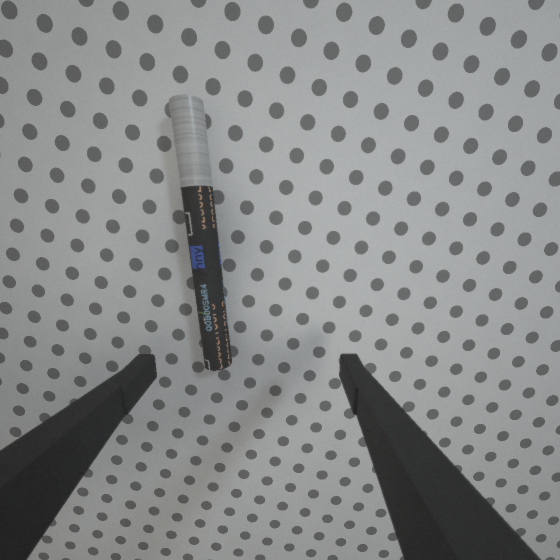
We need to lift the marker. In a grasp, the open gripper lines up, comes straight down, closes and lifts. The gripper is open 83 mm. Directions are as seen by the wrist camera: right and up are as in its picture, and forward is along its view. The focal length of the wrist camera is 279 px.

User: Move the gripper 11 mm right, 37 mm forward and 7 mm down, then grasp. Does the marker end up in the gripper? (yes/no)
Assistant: no

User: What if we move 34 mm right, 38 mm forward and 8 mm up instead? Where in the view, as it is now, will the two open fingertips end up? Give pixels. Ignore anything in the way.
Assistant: (242, 333) and (382, 332)

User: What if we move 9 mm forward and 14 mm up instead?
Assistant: (165, 330) and (335, 330)

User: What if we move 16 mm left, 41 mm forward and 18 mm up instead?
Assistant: (159, 315) and (297, 315)

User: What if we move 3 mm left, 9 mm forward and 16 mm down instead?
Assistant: (159, 393) and (329, 392)

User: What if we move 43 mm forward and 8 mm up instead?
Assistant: (187, 330) and (324, 330)

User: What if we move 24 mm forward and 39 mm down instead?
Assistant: (176, 424) and (329, 423)
